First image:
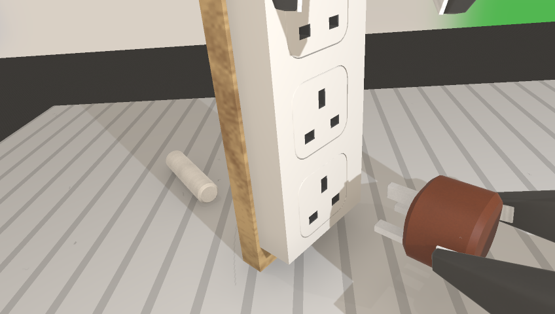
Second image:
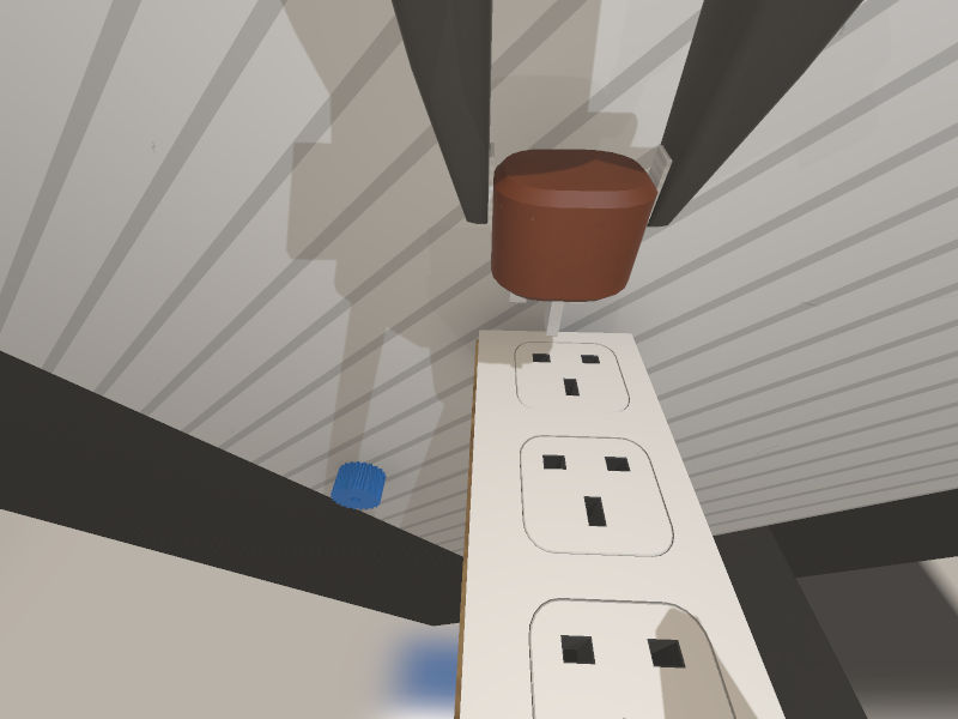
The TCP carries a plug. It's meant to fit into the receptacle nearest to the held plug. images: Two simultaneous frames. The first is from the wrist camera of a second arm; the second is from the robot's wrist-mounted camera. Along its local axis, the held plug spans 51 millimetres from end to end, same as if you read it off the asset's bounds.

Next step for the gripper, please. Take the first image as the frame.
Move the plug 10.5 mm down in the image and 8.7 mm toward the camera. Then slide it straight in.
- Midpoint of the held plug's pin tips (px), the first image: (387, 200)
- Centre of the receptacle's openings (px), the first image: (324, 195)
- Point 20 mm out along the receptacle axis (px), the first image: (353, 207)
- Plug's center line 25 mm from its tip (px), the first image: (432, 218)
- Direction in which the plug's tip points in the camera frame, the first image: [-0.73, -0.28, 0.62]
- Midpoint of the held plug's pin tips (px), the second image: (548, 316)
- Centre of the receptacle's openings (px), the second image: (568, 373)
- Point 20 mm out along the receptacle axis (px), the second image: (577, 339)
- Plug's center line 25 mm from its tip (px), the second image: (558, 254)
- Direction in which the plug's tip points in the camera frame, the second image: [0.00, 0.71, 0.70]
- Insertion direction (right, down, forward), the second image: [0.00, 0.71, 0.70]
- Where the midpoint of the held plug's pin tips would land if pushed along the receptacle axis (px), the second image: (538, 376)
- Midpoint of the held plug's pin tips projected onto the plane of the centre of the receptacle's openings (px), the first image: (337, 181)
